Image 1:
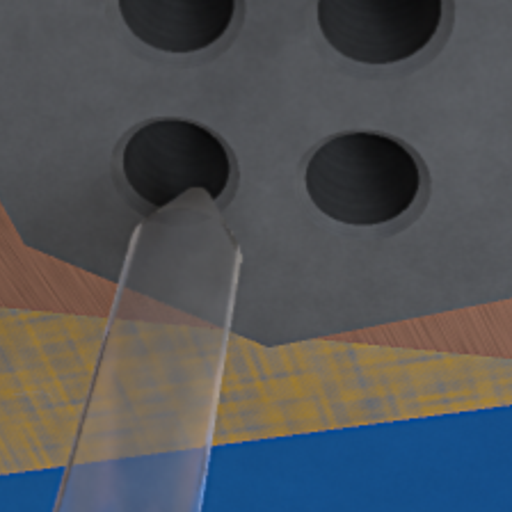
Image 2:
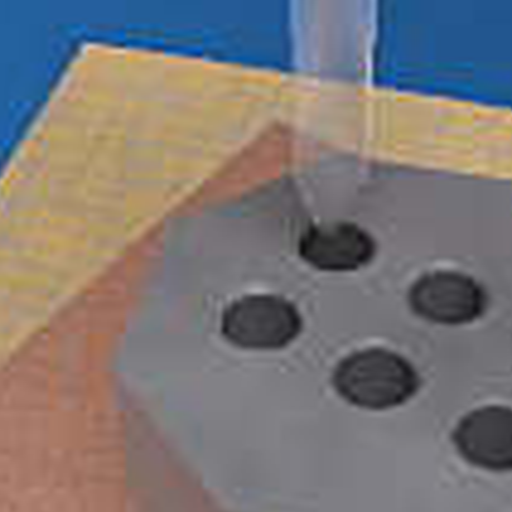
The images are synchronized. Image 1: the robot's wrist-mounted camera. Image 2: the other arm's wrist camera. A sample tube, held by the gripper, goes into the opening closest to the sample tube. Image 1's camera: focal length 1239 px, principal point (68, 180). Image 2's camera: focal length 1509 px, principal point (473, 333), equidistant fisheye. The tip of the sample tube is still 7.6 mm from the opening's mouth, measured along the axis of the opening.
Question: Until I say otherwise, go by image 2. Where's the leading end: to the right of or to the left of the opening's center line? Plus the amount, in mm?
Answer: left, 2.0 mm
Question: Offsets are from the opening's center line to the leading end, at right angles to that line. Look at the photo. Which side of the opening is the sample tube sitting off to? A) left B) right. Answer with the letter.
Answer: A
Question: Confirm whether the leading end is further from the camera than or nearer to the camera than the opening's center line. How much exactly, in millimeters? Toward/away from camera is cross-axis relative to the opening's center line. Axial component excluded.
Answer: nearer, 4.3 mm
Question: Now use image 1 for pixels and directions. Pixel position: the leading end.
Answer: (197, 197)
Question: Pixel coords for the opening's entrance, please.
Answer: (174, 172)
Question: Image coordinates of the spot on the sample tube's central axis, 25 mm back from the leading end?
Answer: (174, 300)
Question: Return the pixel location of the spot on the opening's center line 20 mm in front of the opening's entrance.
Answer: (155, 246)
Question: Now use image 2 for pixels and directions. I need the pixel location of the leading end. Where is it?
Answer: (327, 227)
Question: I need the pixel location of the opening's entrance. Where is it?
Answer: (336, 240)
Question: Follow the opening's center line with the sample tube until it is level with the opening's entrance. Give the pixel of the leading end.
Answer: (327, 253)
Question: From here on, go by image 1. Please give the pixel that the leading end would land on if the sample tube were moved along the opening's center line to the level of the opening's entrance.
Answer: (203, 170)
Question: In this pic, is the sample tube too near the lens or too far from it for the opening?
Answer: Too near
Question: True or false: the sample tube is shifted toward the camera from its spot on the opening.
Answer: True
